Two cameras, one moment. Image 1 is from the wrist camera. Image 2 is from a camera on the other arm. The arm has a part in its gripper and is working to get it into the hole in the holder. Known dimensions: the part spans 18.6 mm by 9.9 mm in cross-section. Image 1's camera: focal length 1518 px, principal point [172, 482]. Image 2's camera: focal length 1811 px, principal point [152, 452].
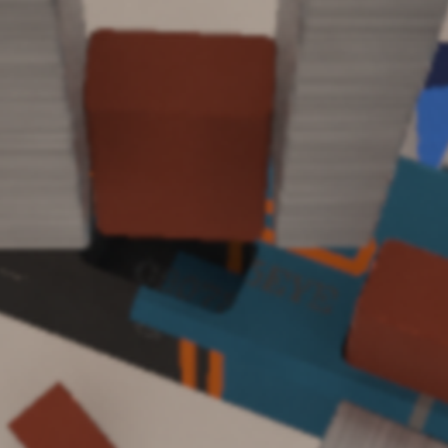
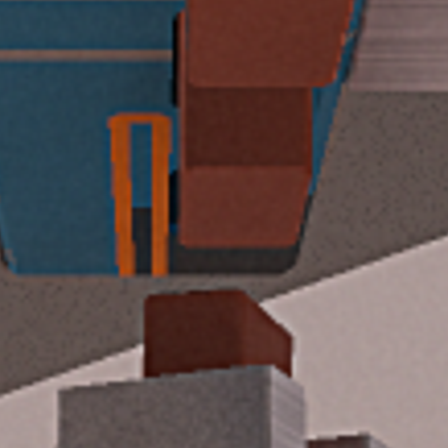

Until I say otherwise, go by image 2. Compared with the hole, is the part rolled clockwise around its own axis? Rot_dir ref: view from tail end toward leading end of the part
No

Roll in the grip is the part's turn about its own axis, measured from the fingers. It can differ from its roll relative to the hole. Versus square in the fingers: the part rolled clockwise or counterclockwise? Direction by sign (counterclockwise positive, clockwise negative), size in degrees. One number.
-4

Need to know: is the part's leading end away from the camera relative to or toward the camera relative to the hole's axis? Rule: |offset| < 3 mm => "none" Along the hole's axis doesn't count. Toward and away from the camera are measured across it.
none

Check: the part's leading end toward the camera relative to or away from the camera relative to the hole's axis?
Toward

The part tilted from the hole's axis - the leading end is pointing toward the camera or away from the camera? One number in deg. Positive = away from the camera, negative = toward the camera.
-1

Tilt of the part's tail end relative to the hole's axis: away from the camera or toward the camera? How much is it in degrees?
Away, 1°
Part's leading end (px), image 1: [182, 199]
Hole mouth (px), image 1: [168, 250]
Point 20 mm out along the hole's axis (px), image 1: [166, 160]
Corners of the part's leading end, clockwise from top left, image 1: [102, 158], [267, 165], [264, 242], [95, 234]
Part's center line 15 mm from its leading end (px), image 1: [180, 120]
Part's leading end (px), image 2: [221, 316]
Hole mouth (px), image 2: [224, 203]
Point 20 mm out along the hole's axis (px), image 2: [226, 401]
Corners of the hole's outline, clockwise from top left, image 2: [169, 166], [288, 166], [274, 235], [167, 235]
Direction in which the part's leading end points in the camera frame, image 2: [0.03, -0.98, 0.19]
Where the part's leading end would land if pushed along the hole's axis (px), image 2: [220, 197]
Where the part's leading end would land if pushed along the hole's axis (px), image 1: [182, 251]
